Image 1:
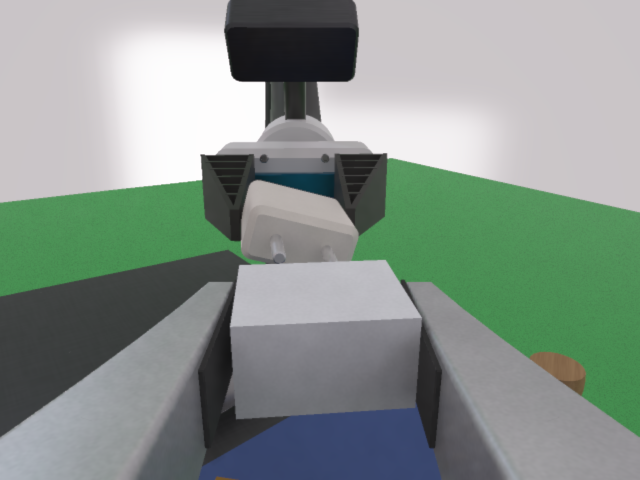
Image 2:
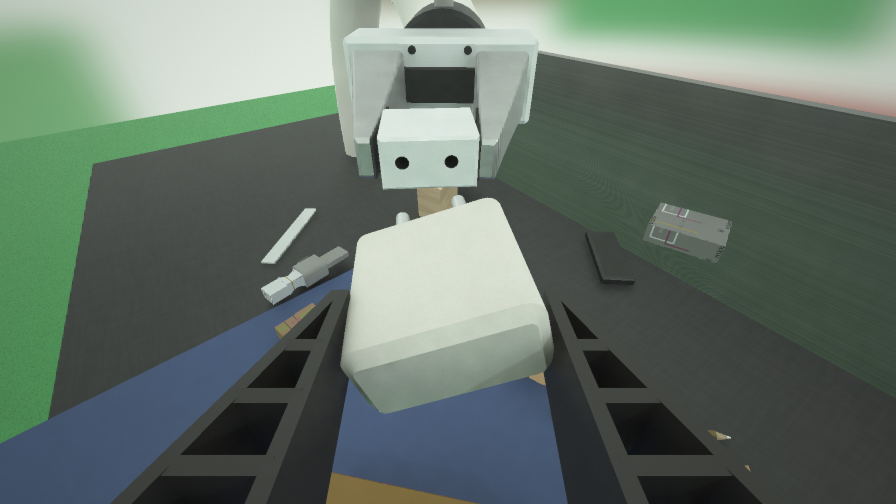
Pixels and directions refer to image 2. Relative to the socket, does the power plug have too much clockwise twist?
No.
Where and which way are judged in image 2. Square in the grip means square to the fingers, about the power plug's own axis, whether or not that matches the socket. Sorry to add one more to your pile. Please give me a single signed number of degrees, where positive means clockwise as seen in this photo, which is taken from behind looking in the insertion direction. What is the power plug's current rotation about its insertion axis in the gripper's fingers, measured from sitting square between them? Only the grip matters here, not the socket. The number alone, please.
-16
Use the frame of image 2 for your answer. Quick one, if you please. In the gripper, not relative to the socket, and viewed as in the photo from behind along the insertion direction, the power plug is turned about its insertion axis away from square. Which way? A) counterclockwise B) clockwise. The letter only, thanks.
A
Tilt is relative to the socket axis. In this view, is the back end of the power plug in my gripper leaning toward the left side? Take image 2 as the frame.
No
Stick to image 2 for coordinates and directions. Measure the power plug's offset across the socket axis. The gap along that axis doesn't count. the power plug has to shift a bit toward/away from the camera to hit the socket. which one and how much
toward, 2.7 mm
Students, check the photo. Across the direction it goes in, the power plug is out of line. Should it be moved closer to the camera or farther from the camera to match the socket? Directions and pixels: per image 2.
Closer
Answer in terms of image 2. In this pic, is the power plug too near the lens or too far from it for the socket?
Too far
